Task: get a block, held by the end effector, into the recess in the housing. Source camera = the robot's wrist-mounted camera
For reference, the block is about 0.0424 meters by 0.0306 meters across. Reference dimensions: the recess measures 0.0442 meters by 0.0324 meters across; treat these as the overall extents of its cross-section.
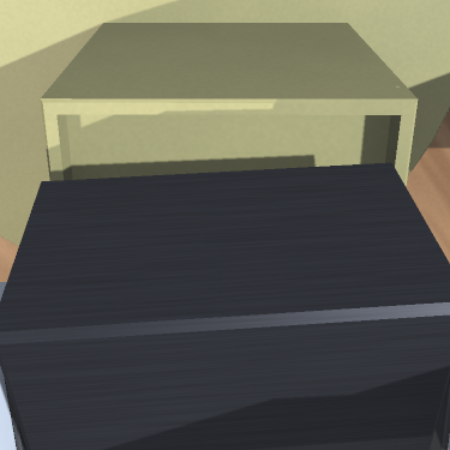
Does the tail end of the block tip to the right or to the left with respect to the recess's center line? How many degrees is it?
4 degrees right
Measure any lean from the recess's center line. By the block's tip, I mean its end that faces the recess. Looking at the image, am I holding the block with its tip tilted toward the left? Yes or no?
Yes
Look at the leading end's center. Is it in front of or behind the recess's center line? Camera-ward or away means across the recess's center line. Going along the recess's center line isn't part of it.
Behind
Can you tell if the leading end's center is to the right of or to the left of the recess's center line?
Left
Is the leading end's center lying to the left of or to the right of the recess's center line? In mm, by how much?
1.0 mm left
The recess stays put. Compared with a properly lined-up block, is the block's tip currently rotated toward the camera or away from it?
The tip is rotated 8° toward the camera.
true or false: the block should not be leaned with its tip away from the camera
false
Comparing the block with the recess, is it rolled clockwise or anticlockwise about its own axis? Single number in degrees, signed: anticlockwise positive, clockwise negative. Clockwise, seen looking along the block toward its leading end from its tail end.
1
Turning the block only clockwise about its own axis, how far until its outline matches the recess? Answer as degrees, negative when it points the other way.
1
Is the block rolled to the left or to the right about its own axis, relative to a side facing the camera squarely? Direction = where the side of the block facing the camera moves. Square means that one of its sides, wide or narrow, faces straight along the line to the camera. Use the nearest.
Right
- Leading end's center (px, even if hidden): (220, 260)
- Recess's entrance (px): (227, 222)
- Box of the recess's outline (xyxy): [56, 114, 401, 316]
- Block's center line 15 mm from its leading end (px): (229, 359)
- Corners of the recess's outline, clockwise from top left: (56, 114), (401, 115), (376, 316), (78, 315)
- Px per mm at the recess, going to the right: 7.2
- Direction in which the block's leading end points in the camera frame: [-0.06, -0.48, 0.87]
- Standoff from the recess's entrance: 3.5 mm
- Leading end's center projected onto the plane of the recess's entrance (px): (220, 245)
